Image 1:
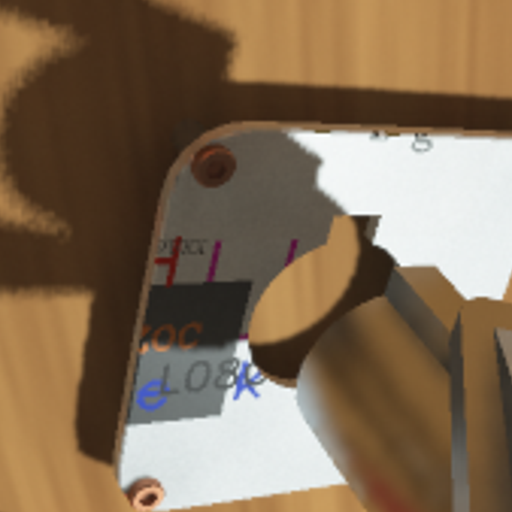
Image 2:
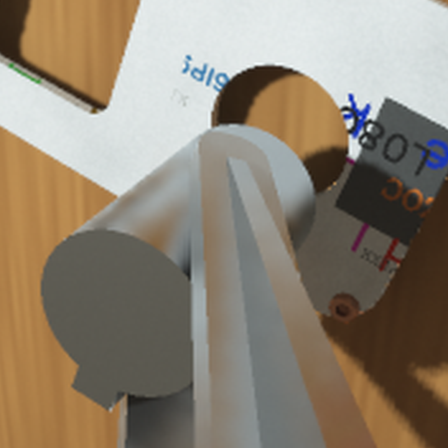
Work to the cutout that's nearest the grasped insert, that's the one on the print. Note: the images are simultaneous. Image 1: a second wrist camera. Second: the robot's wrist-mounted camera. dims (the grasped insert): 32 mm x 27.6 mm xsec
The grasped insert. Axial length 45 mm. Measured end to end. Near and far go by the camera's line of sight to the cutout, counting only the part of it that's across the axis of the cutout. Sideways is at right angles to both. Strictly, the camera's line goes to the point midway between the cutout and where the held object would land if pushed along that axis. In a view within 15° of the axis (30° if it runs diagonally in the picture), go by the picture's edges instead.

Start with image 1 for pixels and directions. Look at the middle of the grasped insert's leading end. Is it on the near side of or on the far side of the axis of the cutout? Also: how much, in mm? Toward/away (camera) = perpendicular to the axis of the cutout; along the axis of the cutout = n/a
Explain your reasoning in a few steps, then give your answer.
Image 1: leading end at [379, 366], cutout at [329, 317]
Image 2: leading end at [243, 196], cutout at [278, 135]
Let g be the gap along the axis, d the offset away from image 1's camera, and s the offset to the right in image 1
s ≈ 0.9 mm
In image 1 it looks 10.5 mm out along the axis: 0.71 g + 0.7 d = 10.5
In image 2 it looks 3.7 mm across the axis (down is positive): -0.92 d - 0.39 s = 3.7
Solving: g = 19.1 mm, d = -4.4 mm
Answer: 4.4 mm to the near side
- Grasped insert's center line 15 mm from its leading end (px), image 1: [428, 431]
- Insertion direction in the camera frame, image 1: [-0.52, -0.52, 0.68]
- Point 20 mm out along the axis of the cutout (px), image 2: [235, 175]
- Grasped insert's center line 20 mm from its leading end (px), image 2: [196, 242]
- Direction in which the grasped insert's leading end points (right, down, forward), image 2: [0.44, -0.31, 0.84]
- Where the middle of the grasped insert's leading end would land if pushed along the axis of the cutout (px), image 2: [282, 156]
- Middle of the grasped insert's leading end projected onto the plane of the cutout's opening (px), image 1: [321, 299]
